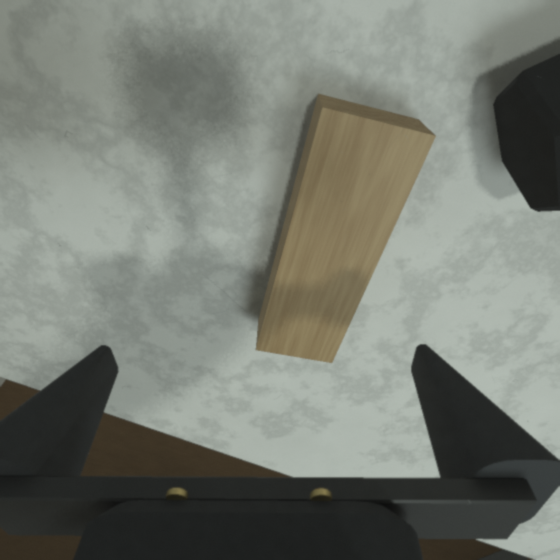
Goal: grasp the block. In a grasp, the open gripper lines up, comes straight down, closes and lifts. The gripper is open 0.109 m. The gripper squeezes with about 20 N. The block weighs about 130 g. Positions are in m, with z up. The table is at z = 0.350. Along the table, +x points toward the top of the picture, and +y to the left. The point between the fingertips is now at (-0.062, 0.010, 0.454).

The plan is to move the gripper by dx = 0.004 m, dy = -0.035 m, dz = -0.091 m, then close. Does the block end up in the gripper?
Yes

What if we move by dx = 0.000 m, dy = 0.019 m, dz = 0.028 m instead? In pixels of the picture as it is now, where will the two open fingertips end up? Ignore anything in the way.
(21, 425) and (374, 425)

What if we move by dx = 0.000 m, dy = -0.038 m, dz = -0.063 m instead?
(236, 263) and (458, 261)
